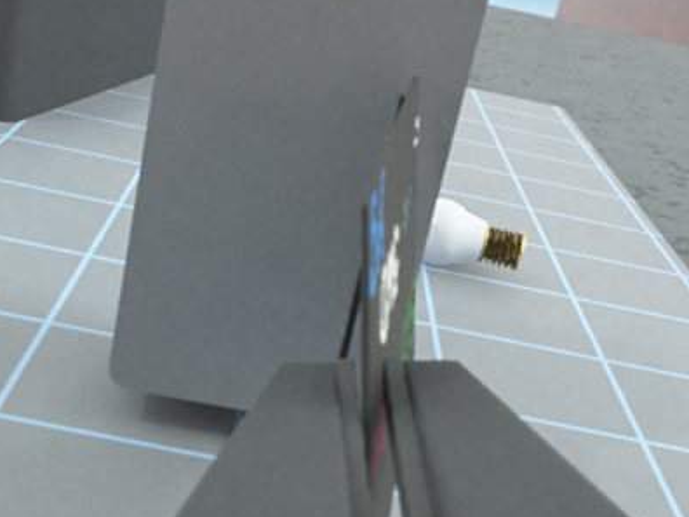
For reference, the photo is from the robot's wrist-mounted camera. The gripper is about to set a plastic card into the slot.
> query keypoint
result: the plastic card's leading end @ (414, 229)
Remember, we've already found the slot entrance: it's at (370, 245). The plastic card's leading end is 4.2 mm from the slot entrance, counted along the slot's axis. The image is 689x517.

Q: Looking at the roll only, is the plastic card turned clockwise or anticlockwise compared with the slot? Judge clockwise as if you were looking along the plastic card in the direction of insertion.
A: Anticlockwise
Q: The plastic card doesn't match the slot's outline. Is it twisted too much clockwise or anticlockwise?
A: anticlockwise
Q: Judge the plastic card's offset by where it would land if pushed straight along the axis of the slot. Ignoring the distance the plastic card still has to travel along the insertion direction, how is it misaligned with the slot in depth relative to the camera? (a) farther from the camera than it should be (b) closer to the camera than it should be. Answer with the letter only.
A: b
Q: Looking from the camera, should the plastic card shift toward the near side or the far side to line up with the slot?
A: Far side
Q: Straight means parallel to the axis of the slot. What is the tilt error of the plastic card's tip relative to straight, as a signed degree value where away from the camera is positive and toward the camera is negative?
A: +5°
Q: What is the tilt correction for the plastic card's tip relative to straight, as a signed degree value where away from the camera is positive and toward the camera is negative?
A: -5°
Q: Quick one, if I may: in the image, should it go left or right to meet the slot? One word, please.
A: left
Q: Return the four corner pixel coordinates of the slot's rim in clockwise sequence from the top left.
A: (399, 102), (408, 104), (343, 376), (335, 374)
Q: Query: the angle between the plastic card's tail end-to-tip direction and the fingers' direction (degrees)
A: 9 degrees
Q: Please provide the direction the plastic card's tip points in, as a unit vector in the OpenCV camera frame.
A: [0.15, -0.33, 0.93]
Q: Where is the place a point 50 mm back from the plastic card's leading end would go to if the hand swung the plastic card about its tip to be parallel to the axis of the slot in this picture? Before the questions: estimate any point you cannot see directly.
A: (447, 343)
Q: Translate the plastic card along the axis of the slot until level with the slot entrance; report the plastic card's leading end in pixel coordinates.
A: (411, 222)
